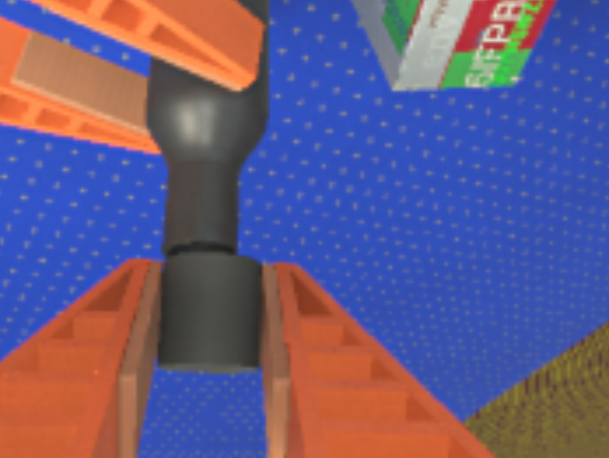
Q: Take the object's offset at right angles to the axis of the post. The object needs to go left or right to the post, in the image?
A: Left

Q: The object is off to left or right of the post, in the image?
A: Right

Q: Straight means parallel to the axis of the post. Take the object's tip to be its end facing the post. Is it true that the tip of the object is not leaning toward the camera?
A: No
